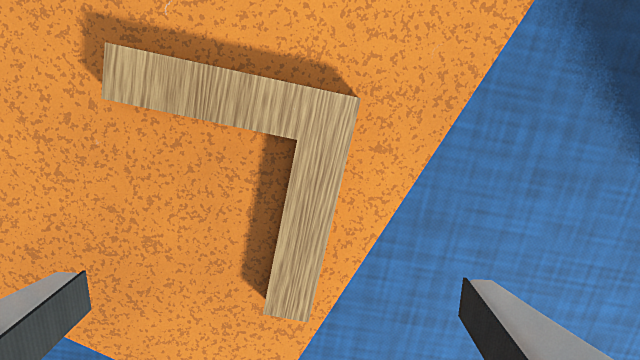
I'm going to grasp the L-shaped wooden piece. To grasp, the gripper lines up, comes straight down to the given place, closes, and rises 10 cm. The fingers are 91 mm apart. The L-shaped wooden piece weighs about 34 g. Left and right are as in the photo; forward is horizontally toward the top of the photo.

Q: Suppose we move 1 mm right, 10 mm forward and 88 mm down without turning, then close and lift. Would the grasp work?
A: Yes.

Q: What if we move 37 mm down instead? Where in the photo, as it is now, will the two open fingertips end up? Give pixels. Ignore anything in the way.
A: (153, 232) and (421, 237)

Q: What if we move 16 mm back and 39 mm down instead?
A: (162, 272) and (416, 277)

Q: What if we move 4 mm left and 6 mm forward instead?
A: (68, 268) and (445, 275)

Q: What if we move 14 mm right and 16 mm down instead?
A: (171, 259) and (488, 265)
